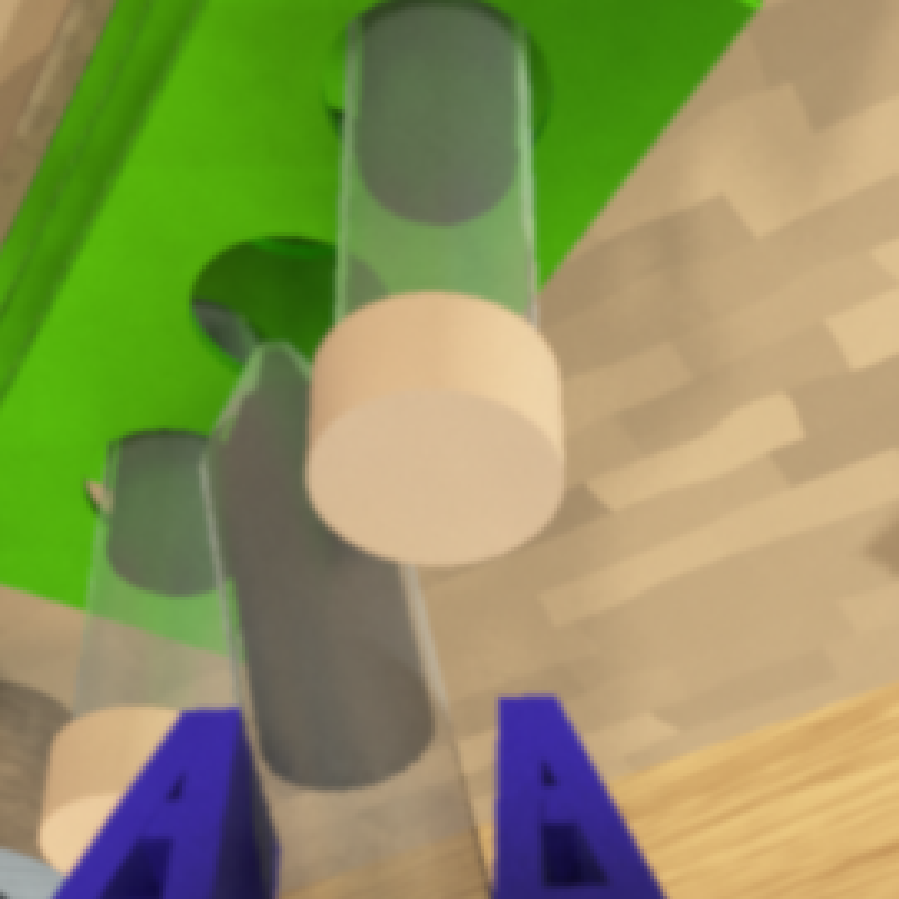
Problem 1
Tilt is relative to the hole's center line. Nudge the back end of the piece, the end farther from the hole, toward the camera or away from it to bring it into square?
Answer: Away from it

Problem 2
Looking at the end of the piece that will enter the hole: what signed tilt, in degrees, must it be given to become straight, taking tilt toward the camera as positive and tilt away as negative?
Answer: 6°

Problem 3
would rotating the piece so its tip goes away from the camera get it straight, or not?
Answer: no

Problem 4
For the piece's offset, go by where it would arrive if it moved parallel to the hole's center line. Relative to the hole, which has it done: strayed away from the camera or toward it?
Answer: toward

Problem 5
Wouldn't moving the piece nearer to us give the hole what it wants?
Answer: No

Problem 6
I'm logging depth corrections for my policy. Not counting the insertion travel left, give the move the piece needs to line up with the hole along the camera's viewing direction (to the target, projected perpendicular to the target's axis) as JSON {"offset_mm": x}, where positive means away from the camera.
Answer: {"offset_mm": 7.3}

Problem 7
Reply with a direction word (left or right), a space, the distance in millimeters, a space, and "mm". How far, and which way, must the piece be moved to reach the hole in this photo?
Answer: right 1.4 mm

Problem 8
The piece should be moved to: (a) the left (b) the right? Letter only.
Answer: b

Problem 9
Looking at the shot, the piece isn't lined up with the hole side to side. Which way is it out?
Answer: Left

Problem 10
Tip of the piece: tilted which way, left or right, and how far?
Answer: 10° to the left

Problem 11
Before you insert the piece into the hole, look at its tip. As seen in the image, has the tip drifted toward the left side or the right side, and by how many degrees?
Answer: The left side, 10 degrees
